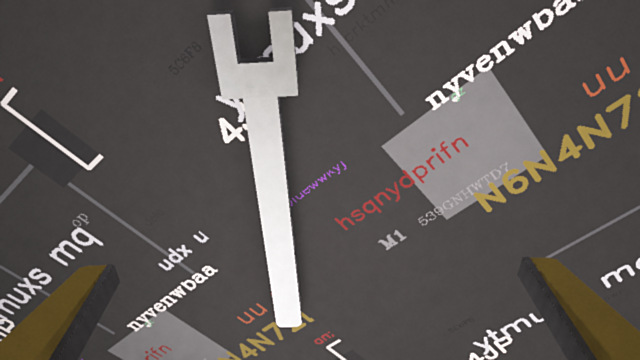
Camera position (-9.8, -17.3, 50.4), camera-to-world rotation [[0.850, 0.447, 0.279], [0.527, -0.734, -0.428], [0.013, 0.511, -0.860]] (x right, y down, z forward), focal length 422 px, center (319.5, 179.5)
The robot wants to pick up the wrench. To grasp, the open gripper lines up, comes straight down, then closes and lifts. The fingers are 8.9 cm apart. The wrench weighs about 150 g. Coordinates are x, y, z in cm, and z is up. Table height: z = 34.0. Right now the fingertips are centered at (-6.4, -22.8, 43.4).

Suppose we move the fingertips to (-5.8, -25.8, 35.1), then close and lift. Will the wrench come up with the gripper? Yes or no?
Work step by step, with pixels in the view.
Open fingertips: (184, 187) and (394, 183)
Their height above the table: 1.1 cm
Way in: clear.
Between the pads: nothing. They close 0.3 cm short of it.
Answer: No

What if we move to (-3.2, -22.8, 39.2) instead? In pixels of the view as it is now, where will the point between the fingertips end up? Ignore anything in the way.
(399, 219)

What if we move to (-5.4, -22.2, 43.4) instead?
(368, 268)
